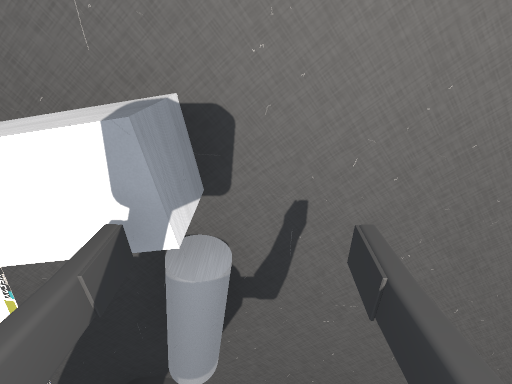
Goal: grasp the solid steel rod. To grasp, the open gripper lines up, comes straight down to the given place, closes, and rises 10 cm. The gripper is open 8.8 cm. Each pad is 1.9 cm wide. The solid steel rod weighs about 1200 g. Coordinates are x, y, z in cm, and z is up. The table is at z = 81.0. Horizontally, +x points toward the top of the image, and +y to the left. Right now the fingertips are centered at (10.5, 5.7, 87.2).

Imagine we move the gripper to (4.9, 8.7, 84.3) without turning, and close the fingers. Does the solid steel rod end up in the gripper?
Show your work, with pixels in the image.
Open fingertips: (123, 283) and (268, 284)
Their height above the table: 3.3 cm
Way in: clear.
The fingers overlap it by 0.8 cm from their tips.
They meet a corner or a slope.
That's too steep for friction to hold.
Answer: No.

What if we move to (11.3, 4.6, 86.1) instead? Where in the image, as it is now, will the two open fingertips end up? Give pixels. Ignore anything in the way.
(161, 212) and (373, 212)

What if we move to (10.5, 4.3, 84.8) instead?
(180, 211) and (365, 211)

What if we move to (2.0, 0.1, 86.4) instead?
(265, 350) and (418, 352)

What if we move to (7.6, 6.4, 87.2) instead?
(130, 292) and (324, 293)

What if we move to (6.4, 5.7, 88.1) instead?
(142, 327) and (339, 330)

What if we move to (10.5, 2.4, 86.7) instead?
(211, 237) and (427, 237)

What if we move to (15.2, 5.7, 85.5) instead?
(119, 114) and (360, 111)
